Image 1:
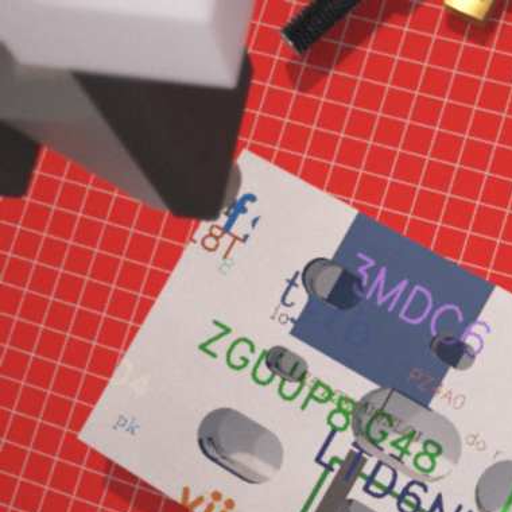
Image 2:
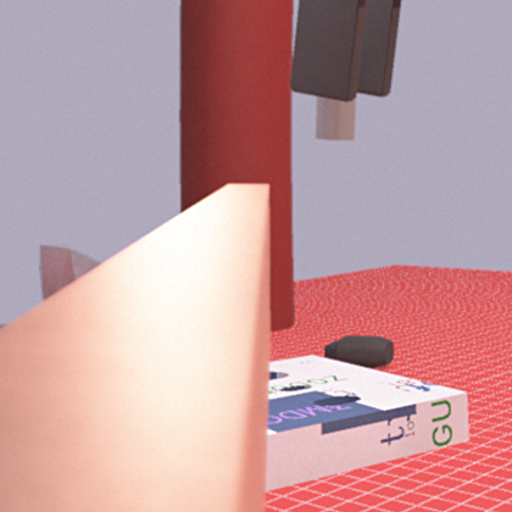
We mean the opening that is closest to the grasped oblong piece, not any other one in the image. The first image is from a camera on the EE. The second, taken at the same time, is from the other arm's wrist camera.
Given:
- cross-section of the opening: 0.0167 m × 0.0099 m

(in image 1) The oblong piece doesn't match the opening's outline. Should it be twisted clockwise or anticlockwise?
clockwise
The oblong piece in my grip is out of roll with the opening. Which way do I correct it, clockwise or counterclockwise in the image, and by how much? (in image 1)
Clockwise, by 23.1°.
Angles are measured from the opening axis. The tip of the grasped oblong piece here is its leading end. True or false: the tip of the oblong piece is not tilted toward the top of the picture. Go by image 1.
True
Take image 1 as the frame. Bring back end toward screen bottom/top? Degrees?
Toward screen bottom, 3.3°
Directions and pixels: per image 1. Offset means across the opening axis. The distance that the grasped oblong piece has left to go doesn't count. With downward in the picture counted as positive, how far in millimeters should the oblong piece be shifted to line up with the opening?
+2.4 mm
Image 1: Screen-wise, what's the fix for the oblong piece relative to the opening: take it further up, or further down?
Take it further down on the screen.
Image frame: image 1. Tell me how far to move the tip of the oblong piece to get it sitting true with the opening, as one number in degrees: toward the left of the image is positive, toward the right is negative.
2.5°
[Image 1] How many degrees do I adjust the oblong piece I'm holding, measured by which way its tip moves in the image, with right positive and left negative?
-2.5°
